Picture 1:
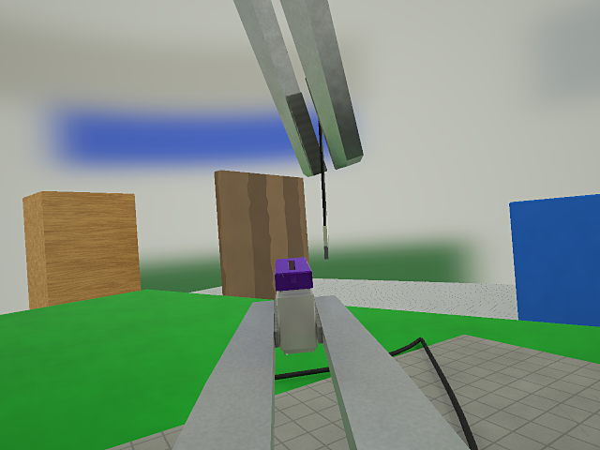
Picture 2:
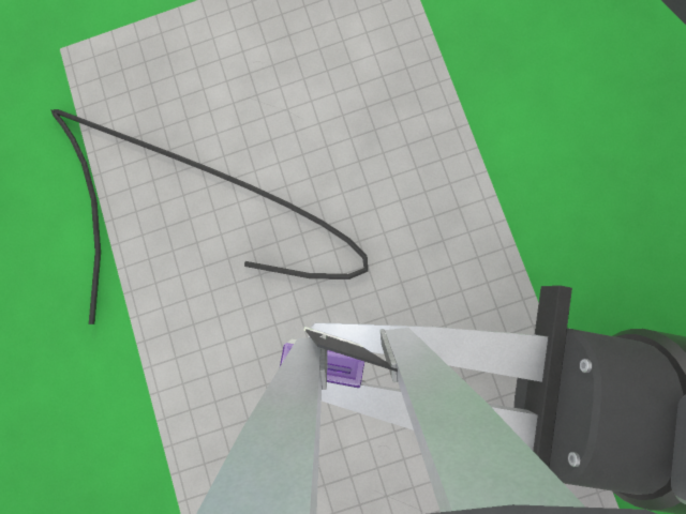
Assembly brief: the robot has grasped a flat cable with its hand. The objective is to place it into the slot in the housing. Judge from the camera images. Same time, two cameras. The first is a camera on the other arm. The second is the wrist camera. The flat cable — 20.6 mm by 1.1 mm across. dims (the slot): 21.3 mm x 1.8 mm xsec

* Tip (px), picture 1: (326, 249)
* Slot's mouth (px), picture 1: (291, 264)
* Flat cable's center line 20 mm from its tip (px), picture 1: (323, 187)
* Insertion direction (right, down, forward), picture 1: [0.08, 1.00, 0.05]
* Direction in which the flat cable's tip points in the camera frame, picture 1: [0.06, 0.98, 0.20]
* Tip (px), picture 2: (330, 336)
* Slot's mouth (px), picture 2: (321, 366)
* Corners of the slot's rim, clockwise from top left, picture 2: (293, 358), (351, 368), (350, 374), (292, 363)
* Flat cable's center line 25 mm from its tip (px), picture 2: (341, 344)
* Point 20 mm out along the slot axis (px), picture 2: (318, 375)
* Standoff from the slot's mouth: 3.9 mm
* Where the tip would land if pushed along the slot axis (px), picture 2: (331, 335)
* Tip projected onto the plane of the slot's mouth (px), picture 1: (327, 262)
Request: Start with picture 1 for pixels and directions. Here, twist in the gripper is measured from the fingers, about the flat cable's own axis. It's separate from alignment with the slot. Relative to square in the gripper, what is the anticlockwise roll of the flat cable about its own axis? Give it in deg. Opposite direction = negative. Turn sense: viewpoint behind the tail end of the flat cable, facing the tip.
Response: -24
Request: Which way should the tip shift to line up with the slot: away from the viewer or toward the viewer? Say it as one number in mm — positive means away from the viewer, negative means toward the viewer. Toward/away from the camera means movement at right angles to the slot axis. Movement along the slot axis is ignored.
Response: 0.6
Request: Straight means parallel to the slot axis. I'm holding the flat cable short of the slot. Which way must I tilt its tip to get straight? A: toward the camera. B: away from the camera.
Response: A
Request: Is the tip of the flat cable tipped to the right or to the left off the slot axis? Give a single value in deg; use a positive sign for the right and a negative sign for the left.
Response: -1
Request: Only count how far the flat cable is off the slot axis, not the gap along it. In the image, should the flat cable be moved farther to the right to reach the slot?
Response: No
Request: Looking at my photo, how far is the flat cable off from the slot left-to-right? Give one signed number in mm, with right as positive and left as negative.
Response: +11.6 mm
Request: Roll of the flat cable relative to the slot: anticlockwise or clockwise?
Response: Clockwise
